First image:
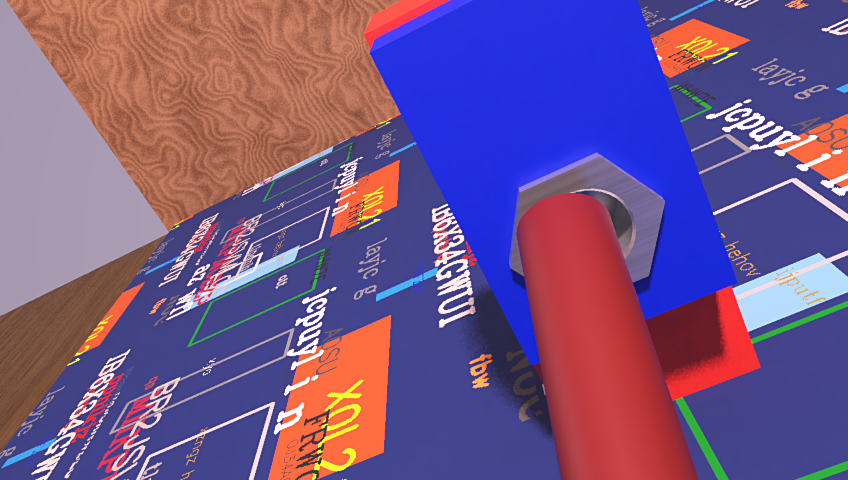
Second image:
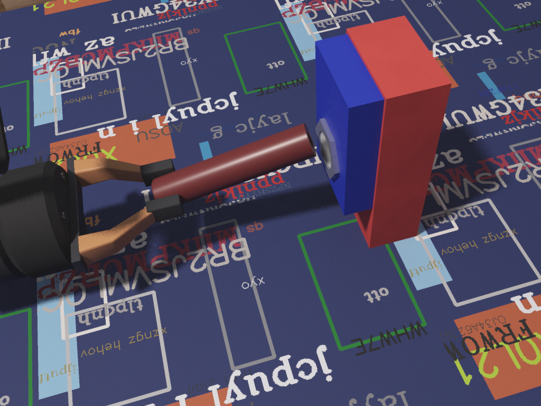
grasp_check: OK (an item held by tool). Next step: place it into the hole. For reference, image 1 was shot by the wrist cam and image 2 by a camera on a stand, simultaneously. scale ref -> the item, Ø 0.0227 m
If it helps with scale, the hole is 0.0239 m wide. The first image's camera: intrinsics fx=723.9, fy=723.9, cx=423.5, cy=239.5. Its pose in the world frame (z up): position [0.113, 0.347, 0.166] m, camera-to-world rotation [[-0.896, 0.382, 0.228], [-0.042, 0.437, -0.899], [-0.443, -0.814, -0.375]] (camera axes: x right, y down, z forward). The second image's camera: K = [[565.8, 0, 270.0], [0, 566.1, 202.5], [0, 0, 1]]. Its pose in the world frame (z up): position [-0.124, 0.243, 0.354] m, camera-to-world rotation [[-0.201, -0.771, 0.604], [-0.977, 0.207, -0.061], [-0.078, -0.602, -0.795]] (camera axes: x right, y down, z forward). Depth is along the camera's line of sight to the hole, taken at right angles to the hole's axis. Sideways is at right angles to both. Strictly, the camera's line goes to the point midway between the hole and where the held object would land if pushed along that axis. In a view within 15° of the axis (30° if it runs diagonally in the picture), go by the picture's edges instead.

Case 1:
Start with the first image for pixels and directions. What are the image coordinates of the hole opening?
[586, 235]

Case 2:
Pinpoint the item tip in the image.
[563, 229]

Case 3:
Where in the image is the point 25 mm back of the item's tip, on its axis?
[583, 306]

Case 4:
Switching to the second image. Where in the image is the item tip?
[310, 139]

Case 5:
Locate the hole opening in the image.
[324, 150]

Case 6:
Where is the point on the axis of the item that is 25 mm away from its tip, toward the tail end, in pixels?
[274, 152]

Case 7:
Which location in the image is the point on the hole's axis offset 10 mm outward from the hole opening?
[310, 153]

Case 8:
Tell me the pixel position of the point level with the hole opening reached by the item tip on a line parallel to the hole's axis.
[322, 136]

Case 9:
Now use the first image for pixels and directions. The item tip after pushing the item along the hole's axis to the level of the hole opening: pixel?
[557, 216]

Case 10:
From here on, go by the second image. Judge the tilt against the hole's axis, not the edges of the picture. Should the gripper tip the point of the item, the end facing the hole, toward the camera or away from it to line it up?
Away from it

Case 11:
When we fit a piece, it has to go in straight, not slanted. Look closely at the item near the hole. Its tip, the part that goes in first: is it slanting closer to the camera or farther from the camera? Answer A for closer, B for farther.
A

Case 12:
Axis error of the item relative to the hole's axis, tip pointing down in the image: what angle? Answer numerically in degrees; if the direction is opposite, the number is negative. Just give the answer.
-6

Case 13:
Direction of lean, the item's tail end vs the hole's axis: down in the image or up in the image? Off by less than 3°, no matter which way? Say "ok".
Down

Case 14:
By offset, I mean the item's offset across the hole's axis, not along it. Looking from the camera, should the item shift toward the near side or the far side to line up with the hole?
Far side

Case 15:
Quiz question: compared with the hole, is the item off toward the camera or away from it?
Toward it
